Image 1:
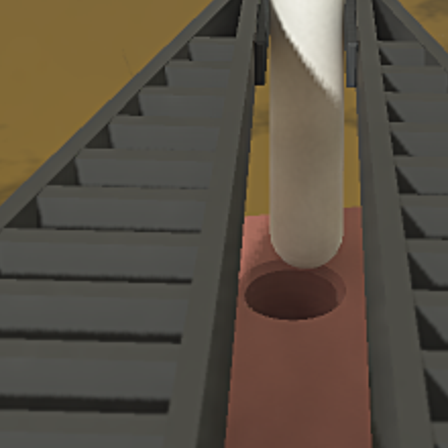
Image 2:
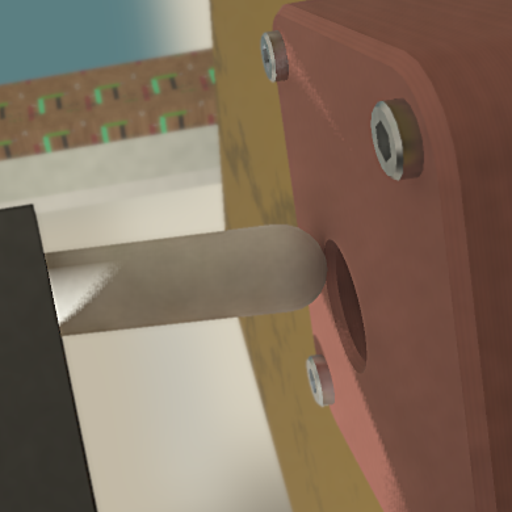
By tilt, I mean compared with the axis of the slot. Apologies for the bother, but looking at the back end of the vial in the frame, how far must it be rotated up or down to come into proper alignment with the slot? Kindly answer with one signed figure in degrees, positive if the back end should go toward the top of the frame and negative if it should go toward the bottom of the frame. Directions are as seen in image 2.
-2°

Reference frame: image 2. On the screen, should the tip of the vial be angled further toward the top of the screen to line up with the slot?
Yes

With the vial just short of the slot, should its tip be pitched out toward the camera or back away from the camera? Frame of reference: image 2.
Back away from the camera

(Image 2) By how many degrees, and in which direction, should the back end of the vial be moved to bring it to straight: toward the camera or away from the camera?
5°, toward the camera

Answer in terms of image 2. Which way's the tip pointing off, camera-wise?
Toward the camera.

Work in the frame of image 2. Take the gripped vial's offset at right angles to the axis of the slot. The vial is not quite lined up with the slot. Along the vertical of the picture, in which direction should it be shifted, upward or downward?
Downward

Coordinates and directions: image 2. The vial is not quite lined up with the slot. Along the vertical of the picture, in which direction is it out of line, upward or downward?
Upward

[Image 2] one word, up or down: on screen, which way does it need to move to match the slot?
down

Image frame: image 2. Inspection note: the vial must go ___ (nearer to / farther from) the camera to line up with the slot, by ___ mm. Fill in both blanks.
Nearer to, 2.8 mm
